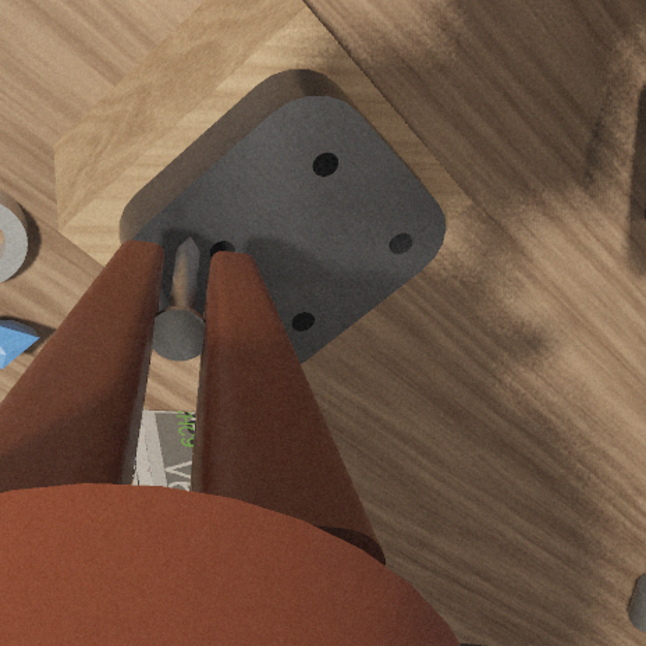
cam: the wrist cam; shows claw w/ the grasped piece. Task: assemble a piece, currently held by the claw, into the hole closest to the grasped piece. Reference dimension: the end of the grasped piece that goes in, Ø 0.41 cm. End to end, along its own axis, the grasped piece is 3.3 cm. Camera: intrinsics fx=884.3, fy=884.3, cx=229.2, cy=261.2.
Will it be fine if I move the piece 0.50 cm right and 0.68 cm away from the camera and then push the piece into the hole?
Not yet. Tilt the piece's rear end 10 degrees right and 9 degrees away from the camera, pivoting on its tip. Then make that move, and guide it straight in.

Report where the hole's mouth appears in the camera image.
[222, 251]

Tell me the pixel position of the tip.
[189, 238]

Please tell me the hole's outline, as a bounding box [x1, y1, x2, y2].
[209, 240, 235, 262]

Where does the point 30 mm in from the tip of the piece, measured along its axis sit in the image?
[179, 326]

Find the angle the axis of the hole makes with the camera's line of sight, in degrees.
35 degrees

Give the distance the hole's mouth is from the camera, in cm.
16.5 cm

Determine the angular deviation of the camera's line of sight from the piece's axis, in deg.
26 degrees

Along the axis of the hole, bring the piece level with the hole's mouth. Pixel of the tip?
[187, 230]

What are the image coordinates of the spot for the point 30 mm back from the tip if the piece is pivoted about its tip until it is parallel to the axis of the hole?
[219, 342]

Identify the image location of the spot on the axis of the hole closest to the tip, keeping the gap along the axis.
[225, 259]
